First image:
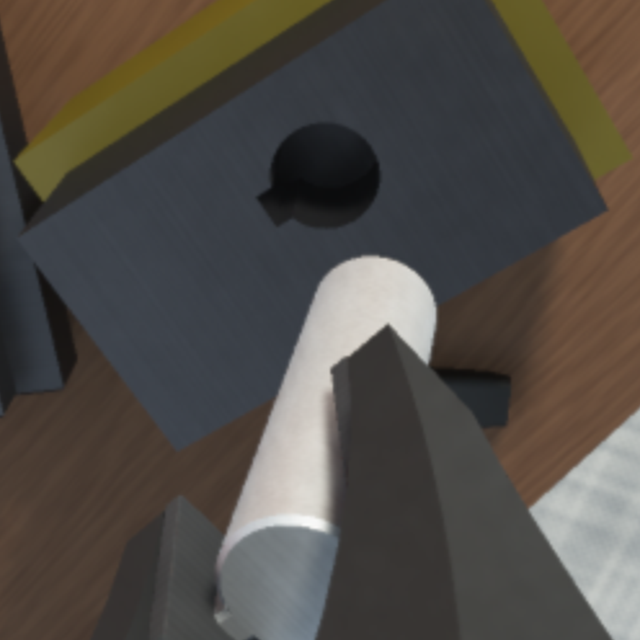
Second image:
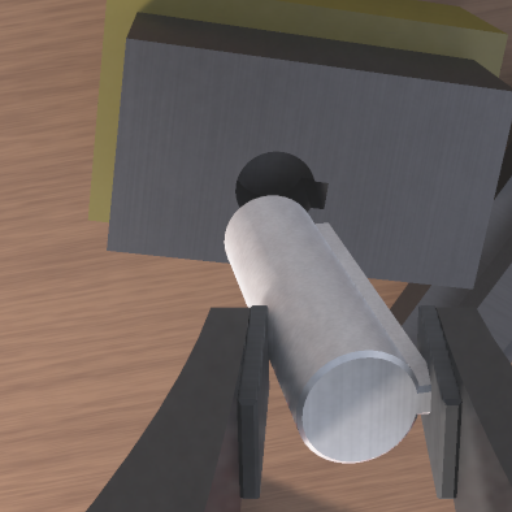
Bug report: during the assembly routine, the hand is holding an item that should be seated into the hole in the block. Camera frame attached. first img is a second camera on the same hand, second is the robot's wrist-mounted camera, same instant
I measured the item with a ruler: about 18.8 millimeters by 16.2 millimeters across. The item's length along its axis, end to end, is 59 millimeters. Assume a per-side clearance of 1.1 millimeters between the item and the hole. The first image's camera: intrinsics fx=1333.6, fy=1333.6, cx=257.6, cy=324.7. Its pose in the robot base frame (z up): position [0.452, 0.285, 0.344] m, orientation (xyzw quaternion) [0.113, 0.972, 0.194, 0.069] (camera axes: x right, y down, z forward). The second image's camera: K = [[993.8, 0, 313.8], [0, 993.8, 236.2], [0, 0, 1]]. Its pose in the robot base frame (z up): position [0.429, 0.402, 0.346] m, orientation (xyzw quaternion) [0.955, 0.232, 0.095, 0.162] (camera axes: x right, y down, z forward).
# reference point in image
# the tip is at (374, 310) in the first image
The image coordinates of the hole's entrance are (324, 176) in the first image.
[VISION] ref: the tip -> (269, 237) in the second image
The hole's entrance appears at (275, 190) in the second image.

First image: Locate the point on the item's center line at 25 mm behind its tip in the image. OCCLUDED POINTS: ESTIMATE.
(348, 406)
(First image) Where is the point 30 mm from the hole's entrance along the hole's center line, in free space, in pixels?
(316, 236)
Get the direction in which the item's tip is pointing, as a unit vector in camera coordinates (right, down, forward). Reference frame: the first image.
[0.20, -0.45, 0.87]
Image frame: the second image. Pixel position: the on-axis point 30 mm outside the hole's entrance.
(286, 236)
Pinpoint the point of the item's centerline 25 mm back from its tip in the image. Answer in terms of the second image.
(300, 296)
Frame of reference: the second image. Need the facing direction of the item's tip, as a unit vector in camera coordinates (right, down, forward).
[-0.23, -0.36, 0.90]
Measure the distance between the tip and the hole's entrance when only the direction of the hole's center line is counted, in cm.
5.12 cm
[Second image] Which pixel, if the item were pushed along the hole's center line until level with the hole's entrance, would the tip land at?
(254, 157)
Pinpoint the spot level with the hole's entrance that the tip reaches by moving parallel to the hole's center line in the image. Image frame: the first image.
(377, 193)
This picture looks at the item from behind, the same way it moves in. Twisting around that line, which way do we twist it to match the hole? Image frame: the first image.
Clockwise.
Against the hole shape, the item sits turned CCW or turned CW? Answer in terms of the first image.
CCW
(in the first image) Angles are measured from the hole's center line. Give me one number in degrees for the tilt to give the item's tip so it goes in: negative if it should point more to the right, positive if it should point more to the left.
+6°
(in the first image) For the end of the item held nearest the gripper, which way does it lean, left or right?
left
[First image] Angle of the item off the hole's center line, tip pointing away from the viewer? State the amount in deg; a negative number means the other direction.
-5
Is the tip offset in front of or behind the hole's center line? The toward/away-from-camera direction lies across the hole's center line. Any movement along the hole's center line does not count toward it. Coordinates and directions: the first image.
Behind
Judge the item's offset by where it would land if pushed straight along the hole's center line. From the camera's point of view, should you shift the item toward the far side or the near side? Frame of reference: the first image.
The near side
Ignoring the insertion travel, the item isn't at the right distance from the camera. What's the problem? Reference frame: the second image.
It's too close to the camera.
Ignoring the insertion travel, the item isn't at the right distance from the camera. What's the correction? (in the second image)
Move it farther from the camera.
